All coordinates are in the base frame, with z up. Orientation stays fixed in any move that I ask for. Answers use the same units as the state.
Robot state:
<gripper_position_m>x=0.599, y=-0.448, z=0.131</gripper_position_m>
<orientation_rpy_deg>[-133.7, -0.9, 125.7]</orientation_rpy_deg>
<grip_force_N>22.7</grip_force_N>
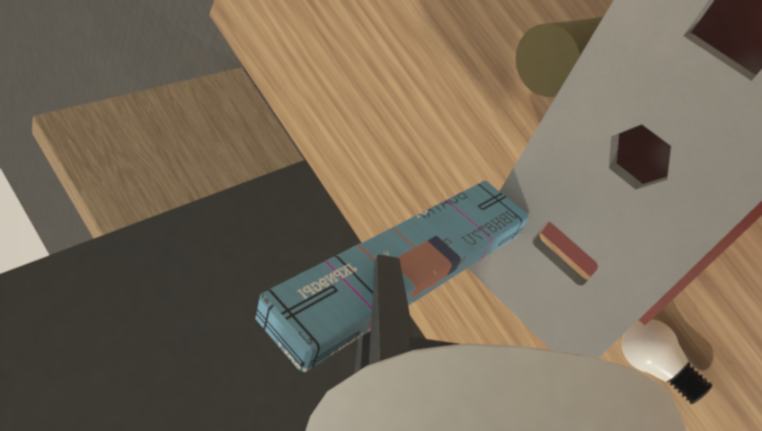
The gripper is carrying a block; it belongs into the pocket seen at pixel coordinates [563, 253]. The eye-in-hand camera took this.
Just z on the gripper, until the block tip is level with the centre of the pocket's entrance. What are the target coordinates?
x=0.599, y=-0.448, z=0.131

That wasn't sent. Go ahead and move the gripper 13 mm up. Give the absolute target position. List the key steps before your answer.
Now at x=0.599, y=-0.448, z=0.131
Move by x=0.000, y=0.000, z=0.013
x: 0.599 + 0.000 = 0.599
y: -0.448 + 0.000 = -0.448
z: 0.131 + 0.013 = 0.144
Final answer: x=0.599, y=-0.448, z=0.144
